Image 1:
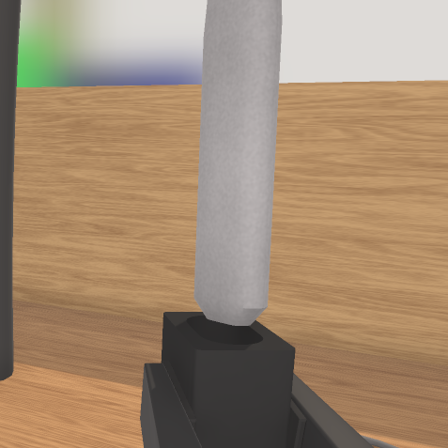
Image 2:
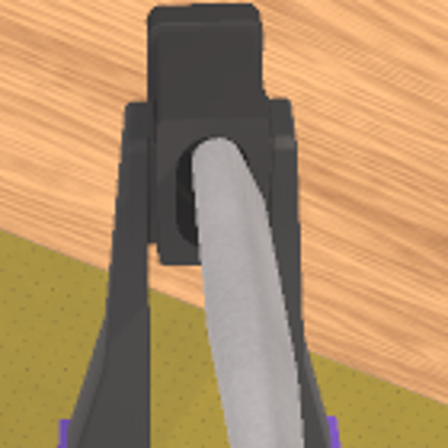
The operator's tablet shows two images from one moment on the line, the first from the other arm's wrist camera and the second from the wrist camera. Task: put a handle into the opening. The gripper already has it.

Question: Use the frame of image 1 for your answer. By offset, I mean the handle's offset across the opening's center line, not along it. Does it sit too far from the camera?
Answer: Yes.

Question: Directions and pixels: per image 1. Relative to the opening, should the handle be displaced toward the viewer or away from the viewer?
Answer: Toward the viewer

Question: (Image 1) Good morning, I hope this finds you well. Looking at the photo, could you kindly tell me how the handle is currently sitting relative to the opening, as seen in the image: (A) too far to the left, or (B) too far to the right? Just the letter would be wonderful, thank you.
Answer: B

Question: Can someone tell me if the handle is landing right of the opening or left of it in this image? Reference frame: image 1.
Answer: It's landing right of it.

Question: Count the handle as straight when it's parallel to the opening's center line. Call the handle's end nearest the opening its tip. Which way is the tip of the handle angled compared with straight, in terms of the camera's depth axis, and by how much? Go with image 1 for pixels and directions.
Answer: Toward the camera, 4°

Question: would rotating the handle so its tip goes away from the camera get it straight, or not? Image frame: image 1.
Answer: yes
